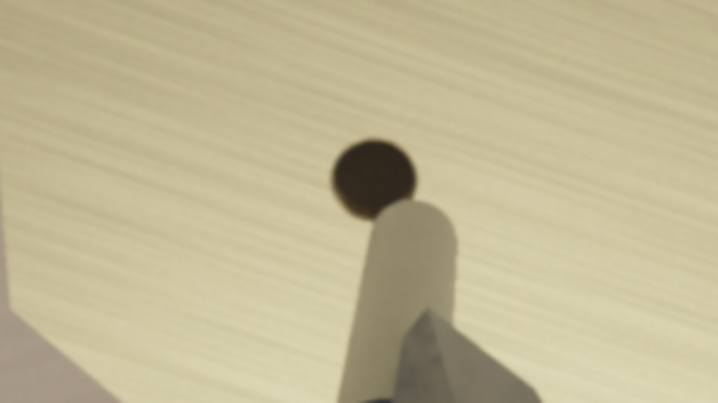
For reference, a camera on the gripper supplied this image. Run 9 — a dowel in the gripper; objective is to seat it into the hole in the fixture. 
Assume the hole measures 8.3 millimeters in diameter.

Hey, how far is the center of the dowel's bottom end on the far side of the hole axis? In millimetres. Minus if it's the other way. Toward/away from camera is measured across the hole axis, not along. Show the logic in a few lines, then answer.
Leading end at (413, 243), hole at (374, 179)
Gap along the axis ≈ 34.3 mm
Pushed straight in, it lands at (421, 129)
Its miss has a component of 54.4 px to the near side
Scale that way ≈ 9.52 px/mm
Offset = 54.4 / 9.52 = 5.7 mm
So: -5.7
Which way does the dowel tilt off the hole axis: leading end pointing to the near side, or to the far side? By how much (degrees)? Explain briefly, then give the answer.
Leading end at (413, 243)
30 mm back along its center line: (400, 349)
If it were straight, that would be at (403, 381)
The difference has a component of 31.4 px to the near side
At about 13.01 px/mm, that's 31.4 / 13.01 = 2.4 mm
Its tail end leans asin(2.4 / 30) = 5° that way, so its leading end points to the far side
So: far side, 5 deg
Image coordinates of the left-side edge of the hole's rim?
(333, 176)
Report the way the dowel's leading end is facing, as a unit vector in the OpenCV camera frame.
[-0.02, -0.07, 1.00]
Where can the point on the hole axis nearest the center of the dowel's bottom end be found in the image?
(358, 302)
